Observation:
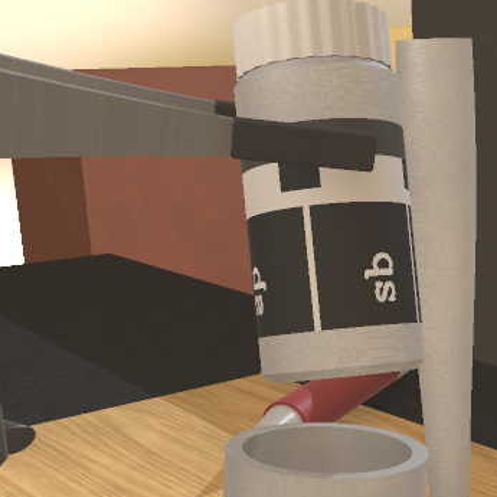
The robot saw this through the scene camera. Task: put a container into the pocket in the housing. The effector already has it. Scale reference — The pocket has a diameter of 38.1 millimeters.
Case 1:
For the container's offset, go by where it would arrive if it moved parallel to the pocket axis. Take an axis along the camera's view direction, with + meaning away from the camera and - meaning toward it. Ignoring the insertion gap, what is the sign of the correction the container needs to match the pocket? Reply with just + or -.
-
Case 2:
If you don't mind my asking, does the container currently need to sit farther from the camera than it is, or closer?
closer
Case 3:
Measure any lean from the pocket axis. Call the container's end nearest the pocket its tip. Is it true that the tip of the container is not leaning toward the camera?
No
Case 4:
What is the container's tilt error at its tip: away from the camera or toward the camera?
The tip is off by 11° toward the camera.
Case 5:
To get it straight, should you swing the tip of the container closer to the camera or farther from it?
farther
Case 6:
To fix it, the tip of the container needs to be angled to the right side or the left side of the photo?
It needs to be angled to the left side.
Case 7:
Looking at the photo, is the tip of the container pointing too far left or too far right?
It's pointing too far right.
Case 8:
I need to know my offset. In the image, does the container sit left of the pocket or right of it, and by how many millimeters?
Right of it, 3.0 mm
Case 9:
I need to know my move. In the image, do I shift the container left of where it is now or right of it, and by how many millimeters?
Left of it, 3.0 mm
